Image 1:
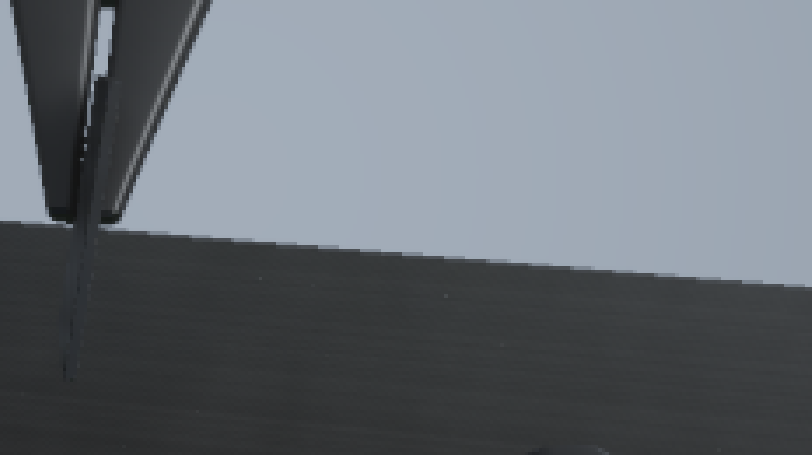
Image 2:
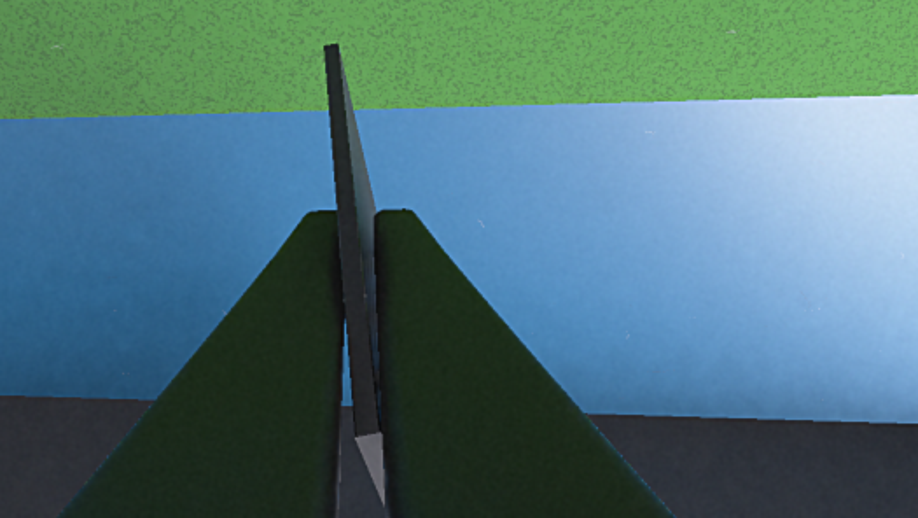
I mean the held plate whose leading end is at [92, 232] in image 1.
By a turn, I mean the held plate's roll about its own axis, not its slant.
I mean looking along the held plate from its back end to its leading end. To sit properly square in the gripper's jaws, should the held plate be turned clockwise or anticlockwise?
clockwise

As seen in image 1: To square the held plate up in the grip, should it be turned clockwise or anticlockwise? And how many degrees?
anticlockwise, 5°

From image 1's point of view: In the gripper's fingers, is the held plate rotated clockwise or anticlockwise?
clockwise

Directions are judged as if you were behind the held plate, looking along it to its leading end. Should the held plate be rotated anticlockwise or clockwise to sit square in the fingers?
clockwise
